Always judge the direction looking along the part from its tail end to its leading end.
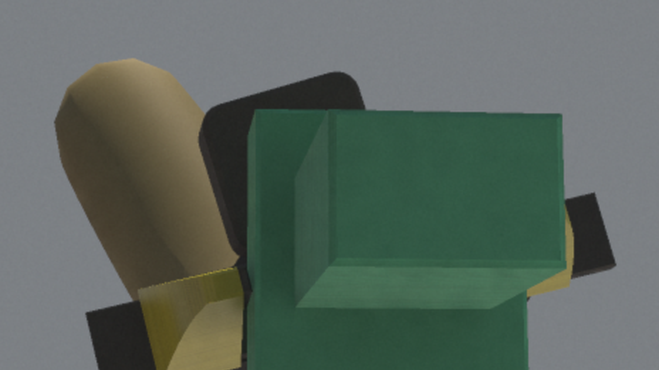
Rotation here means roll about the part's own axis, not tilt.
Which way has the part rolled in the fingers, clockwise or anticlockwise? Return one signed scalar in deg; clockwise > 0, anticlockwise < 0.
-14
